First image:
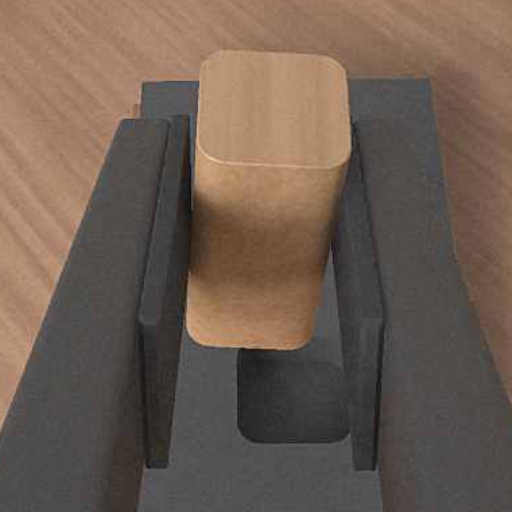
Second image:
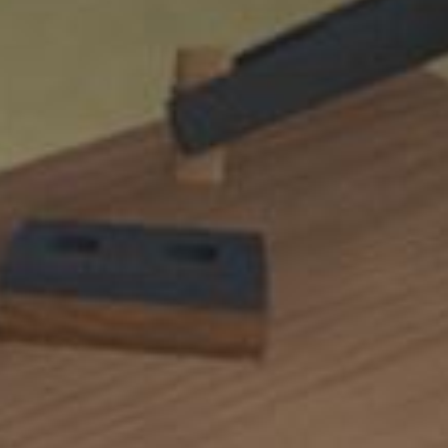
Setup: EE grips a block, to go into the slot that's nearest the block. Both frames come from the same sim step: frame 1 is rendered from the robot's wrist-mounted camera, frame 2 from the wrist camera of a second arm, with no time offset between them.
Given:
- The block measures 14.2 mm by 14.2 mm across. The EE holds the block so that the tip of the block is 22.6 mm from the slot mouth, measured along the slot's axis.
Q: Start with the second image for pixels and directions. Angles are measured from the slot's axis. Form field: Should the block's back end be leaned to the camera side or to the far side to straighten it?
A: The back end should be leaned 4° to the camera side.
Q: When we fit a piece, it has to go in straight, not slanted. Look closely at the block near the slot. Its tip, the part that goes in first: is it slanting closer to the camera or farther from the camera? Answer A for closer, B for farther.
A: A
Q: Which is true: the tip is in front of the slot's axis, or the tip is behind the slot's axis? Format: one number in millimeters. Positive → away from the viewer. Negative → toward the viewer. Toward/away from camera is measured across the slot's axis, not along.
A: -5.5
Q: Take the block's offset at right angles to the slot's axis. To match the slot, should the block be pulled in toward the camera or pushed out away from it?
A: Pushed out
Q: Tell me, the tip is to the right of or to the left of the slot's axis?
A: left
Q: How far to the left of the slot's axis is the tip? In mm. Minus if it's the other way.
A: 0.9
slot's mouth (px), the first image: (293, 388)
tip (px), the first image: (249, 293)
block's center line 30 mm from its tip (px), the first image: (272, 123)
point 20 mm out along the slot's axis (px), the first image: (298, 311)
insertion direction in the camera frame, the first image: [0.01, 0.63, 0.77]
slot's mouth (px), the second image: (190, 251)
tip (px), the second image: (195, 177)
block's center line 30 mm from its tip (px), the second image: (204, 57)
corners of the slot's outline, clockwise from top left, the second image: (166, 242), (217, 245), (216, 261), (163, 258)
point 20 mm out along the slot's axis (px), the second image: (198, 181)
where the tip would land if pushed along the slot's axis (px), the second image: (187, 257)
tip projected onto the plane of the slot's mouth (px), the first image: (250, 382)
